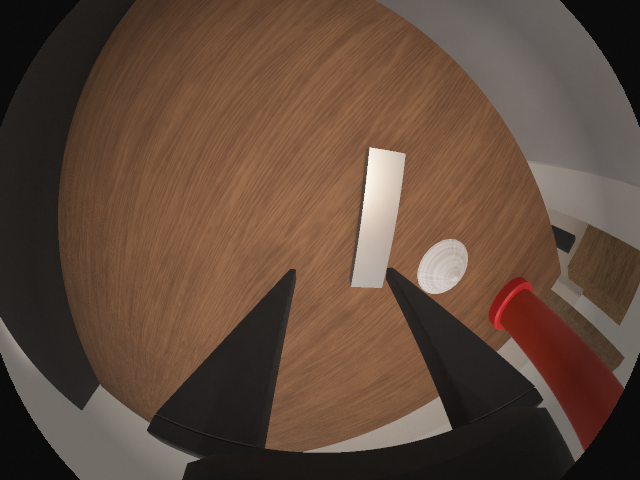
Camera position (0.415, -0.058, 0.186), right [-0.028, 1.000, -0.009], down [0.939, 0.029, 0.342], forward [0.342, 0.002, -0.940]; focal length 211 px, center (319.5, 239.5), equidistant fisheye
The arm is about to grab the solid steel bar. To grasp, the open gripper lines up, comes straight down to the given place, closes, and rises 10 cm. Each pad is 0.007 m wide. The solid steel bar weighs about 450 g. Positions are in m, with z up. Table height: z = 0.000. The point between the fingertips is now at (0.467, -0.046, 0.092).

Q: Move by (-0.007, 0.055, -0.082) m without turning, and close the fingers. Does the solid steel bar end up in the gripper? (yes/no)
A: no

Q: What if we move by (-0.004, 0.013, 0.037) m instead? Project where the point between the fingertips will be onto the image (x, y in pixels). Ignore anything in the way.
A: (388, 313)

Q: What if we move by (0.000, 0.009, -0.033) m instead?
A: (351, 249)

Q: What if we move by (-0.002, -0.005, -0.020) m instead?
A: (330, 254)

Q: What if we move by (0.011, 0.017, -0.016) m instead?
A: (366, 277)
